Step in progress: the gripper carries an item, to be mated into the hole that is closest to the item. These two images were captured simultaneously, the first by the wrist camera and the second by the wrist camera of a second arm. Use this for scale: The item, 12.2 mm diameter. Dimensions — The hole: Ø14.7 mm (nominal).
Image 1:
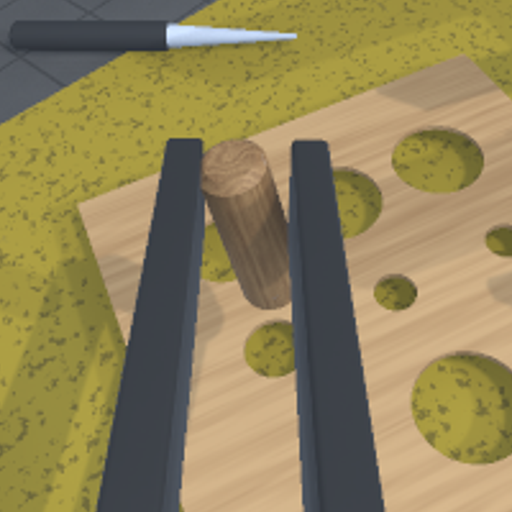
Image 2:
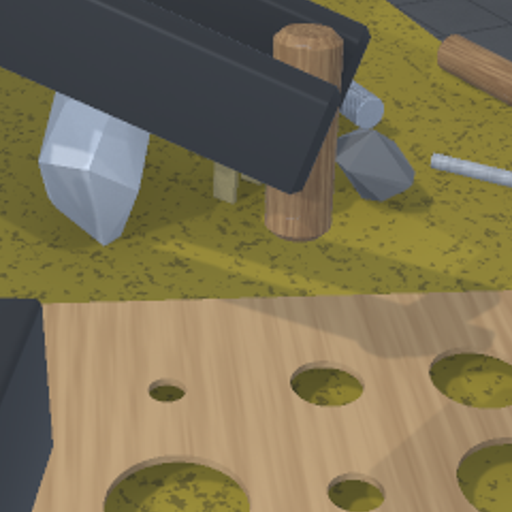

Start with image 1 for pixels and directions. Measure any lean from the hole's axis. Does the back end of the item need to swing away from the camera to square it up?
Yes
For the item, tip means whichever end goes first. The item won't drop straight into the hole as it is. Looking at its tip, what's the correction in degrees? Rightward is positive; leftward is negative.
-6°
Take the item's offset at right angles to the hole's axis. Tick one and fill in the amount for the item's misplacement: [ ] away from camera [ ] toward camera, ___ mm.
Toward camera, 8 mm
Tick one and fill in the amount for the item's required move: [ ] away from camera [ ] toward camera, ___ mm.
Away from camera, 8 mm
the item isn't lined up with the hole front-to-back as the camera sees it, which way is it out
forward, toward the camera
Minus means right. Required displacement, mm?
2 mm
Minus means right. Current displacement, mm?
-2 mm
